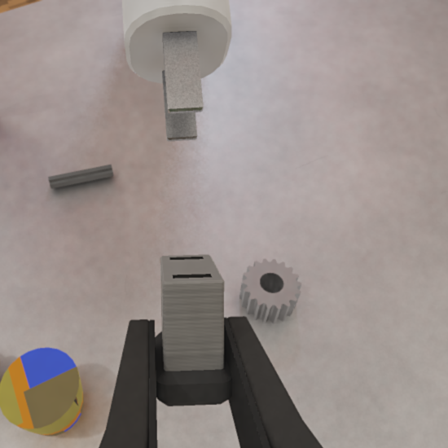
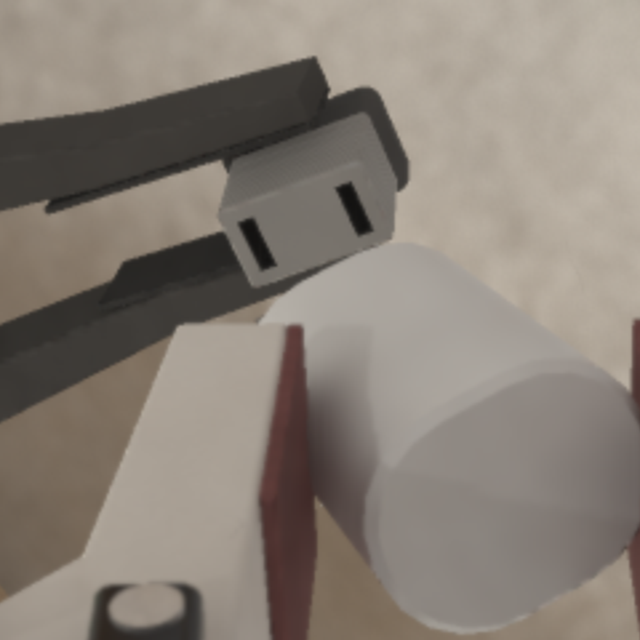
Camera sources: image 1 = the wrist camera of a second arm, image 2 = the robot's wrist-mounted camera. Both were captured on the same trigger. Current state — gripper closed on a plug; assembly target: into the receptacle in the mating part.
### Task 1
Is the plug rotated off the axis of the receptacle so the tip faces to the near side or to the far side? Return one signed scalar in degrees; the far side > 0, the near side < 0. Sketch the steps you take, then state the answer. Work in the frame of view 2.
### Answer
Tip at (325, 312)
50 mm back along its center line: (490, 473)
If it were straight, that would be at (288, 585)
The difference has a component of 113.7 px to the near side
At about 10.1 px/mm, that's 113.7 / 10.1 = 11.3 mm
Its rear end leans asin(11.3 / 50) = 13° that way, so its tip points to the far side
=> +13
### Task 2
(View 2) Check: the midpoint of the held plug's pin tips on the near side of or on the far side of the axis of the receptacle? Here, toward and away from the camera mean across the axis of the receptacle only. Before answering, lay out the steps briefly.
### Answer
View 2: tip at (325, 312), receptacle at (305, 226)
View 1: tip at (183, 127), receptacle at (189, 266)
Let g be the gap along the axis, d the offset away from view 2's camera, and s the offset to the right in view 2
s ≈ 3.6 mm
In view 2 it looks 8.6 mm out along the axis: 0.42 g + 0.91 d - 0.02 s = 8.6
In view 1 it looks 26.8 mm out along the axis: 0.96 g - 0.12 d + 0.24 s = 26.8
Solving: g = 26.7 mm, d = -2.8 mm
=> Near side
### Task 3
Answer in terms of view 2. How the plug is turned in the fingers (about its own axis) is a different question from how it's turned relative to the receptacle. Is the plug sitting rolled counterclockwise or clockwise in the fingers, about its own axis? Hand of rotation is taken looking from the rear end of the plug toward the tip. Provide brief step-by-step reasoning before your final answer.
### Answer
Across its tip, its midline runs from (266, 343) to (383, 281)
Square in the fingers, that would run from (260, 320) to (388, 305)
So it's rolled about 22° counterclockwise
=> Counterclockwise
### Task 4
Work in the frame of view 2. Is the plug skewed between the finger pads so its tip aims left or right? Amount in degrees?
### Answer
Left, 20°
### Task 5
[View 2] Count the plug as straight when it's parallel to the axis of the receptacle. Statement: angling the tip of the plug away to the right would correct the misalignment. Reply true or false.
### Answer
true
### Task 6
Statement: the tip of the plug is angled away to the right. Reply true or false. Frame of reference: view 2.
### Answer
false
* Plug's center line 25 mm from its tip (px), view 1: (174, 12)
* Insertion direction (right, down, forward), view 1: [0.02, 0.98, 0.19]
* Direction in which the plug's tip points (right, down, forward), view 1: [0.07, 0.98, -0.19]
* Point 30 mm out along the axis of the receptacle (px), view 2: (285, 343)
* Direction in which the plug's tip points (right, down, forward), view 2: [-0.38, -0.29, 0.88]
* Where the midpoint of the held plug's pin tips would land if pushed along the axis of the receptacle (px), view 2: (338, 211)
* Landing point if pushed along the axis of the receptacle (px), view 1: (185, 260)
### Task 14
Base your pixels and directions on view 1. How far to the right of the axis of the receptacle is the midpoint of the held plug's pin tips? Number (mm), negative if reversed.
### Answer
-0.7
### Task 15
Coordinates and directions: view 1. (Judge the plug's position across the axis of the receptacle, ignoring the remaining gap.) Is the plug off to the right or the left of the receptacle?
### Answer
It's off to the left.
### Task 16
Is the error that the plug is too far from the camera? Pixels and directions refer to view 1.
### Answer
Yes
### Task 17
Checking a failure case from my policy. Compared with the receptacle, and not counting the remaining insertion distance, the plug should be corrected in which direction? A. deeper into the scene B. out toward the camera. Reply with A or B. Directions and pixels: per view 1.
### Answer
B
